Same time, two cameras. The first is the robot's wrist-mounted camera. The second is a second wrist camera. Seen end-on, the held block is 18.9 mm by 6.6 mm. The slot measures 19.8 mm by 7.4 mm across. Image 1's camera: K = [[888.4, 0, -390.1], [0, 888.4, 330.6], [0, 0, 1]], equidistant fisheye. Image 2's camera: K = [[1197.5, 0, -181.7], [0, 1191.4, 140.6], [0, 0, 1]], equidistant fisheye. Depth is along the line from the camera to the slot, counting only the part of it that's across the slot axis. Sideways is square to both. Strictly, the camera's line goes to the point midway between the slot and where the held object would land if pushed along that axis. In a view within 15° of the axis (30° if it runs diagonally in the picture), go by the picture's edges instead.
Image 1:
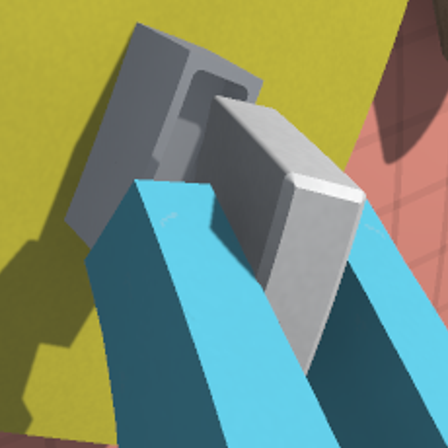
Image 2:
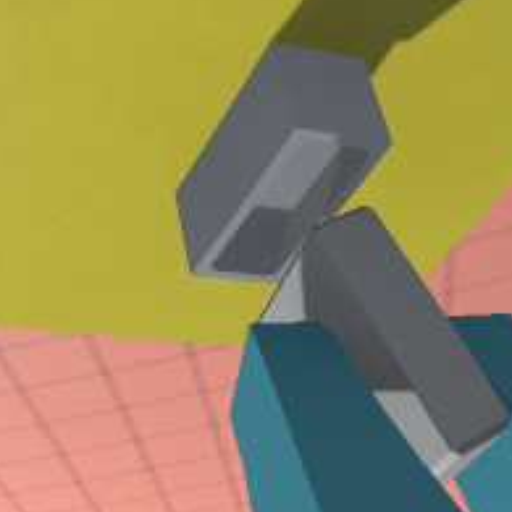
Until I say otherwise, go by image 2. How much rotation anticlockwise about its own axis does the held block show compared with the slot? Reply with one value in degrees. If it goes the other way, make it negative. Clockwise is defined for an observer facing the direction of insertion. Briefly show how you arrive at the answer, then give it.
Across its leading end, its midline runs from (280, 281) to (327, 261)
Matched to the slot, that would run from (282, 278) to (324, 264)
So it's rolled about 11° anticlockwise
So: 11
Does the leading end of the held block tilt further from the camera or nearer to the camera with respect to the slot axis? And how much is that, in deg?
Nearer, 12°
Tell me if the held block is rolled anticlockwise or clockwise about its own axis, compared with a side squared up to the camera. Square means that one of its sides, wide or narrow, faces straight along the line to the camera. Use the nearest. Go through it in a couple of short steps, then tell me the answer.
Across its leading end, its midline runs from (280, 281) to (327, 261)
Square to the camera, that would run from (278, 288) to (328, 254)
So it's rolled about 33° clockwise
So: Clockwise
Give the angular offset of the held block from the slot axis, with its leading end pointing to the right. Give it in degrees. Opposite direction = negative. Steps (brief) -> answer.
Leading end at (303, 271)
10 mm back along its center line: (363, 365)
If it were straight, that would be at (327, 371)
The difference has a component of 37.1 px to the right
At about 11.74 px/mm, that's 37.1 / 11.74 = 3.2 mm
Its rear end leans asin(3.2 / 10) = 19° that way, so its leading end points to the left
So: -19
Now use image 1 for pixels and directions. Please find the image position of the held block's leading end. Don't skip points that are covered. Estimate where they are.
(221, 201)
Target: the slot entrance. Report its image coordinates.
(187, 173)
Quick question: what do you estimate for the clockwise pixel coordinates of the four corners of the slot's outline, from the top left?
(196, 67), (250, 89), (175, 269), (120, 256)
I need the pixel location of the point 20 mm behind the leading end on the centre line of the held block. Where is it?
(282, 300)
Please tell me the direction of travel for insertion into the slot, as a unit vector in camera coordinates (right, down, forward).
[0.00, -0.54, 0.84]
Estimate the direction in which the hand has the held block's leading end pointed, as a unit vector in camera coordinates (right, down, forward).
[0.38, -0.47, 0.80]
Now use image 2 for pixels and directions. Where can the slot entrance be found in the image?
(287, 213)
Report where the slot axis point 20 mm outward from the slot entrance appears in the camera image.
(333, 410)
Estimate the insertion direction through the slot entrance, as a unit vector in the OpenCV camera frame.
[0.02, -0.77, 0.64]
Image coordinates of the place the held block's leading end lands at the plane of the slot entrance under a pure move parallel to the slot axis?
(289, 213)
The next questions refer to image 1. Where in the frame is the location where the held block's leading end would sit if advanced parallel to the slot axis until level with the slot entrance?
(185, 172)
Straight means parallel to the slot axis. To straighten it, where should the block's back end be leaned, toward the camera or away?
It should be leaned away from the camera.
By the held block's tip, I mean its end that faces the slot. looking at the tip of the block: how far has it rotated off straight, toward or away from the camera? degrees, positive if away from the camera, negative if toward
+21°
